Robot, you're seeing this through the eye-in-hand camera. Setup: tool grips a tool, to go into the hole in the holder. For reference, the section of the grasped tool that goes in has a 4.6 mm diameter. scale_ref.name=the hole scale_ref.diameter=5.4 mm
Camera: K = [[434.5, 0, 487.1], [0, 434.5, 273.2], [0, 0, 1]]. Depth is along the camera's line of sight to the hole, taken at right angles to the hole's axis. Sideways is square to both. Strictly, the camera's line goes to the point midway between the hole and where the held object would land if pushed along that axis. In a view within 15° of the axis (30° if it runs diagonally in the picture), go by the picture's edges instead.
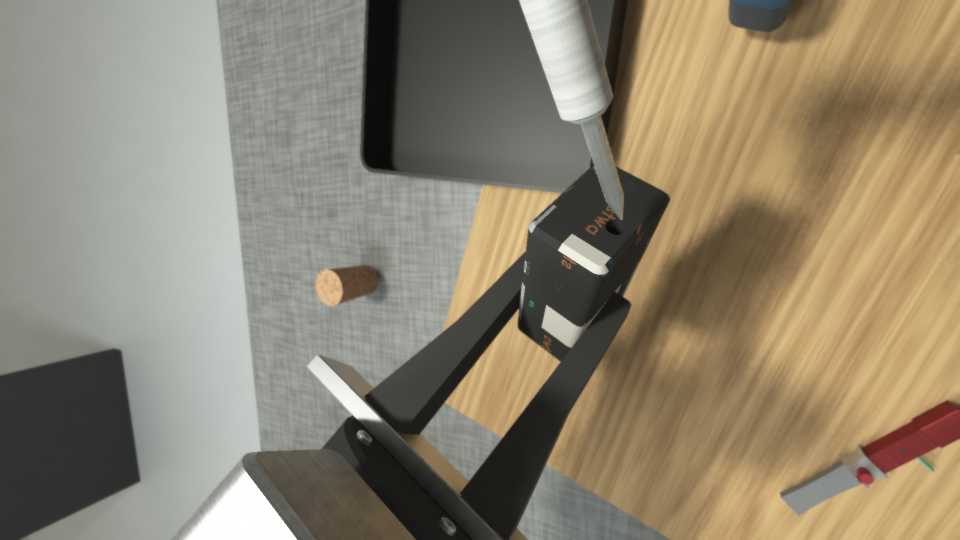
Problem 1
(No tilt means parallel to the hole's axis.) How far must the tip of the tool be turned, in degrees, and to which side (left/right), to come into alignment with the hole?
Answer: 29.1 degrees, left
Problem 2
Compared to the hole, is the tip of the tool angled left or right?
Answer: Right.
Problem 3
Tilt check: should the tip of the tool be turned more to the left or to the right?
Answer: left
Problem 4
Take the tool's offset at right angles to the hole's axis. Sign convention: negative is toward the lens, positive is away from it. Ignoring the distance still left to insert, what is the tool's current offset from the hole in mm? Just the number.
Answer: -2
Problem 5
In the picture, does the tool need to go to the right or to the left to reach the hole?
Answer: It needs to go to the left.
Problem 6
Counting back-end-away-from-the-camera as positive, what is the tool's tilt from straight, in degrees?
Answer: 4.4 degrees
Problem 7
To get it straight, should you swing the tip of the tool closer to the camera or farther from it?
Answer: farther
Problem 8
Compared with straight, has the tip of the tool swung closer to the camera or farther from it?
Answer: closer
